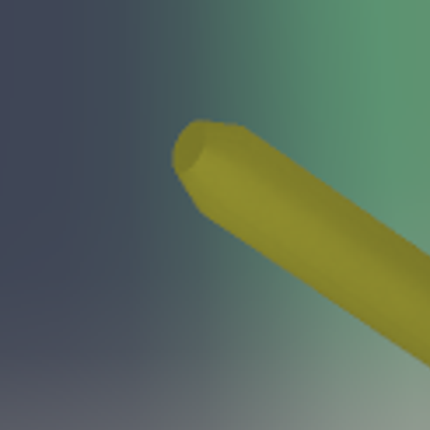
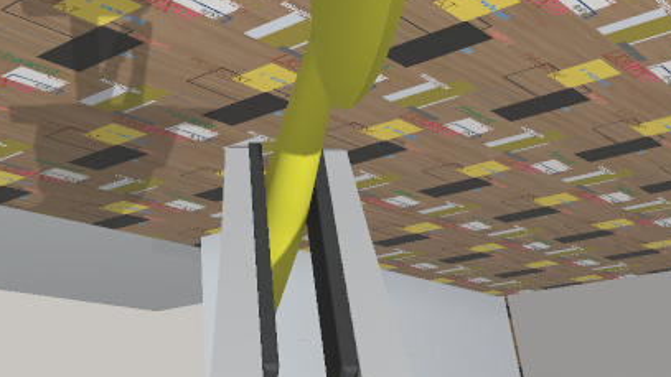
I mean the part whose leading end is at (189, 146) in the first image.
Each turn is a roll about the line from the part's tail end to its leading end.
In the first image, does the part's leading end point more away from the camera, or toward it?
Toward
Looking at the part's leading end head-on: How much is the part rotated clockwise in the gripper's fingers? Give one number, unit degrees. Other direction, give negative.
-3
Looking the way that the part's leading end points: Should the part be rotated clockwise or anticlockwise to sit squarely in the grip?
Anticlockwise
